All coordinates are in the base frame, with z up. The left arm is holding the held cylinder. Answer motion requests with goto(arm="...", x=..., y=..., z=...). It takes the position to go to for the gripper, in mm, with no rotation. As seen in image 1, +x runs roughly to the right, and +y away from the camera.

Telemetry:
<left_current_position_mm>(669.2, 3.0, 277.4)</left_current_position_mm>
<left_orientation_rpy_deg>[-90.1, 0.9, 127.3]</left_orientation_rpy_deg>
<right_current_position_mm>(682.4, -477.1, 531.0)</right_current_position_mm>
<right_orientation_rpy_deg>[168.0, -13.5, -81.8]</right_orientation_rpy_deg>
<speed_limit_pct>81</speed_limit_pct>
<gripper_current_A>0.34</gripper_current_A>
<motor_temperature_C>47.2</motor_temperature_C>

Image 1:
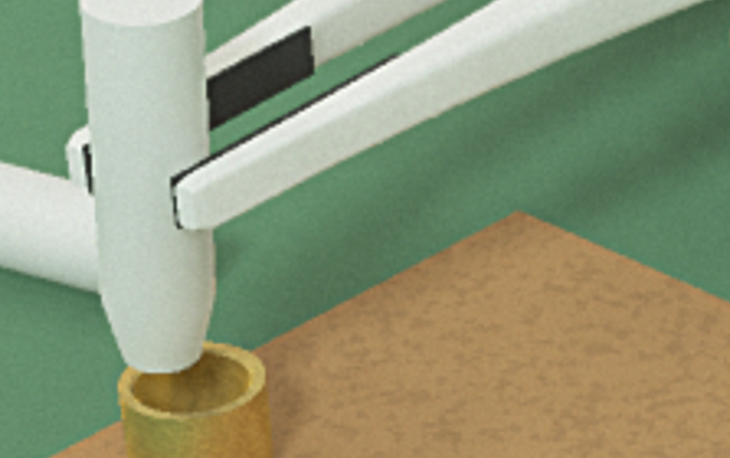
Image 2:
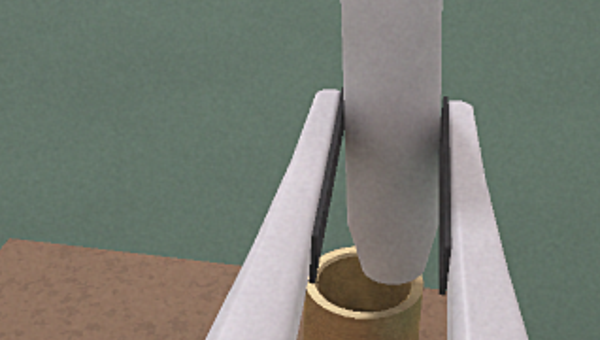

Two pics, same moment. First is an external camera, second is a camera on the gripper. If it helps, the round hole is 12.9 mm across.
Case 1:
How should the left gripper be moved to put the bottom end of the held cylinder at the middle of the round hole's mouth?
goto(arm="left", x=671.9, y=0.2, z=274.9)
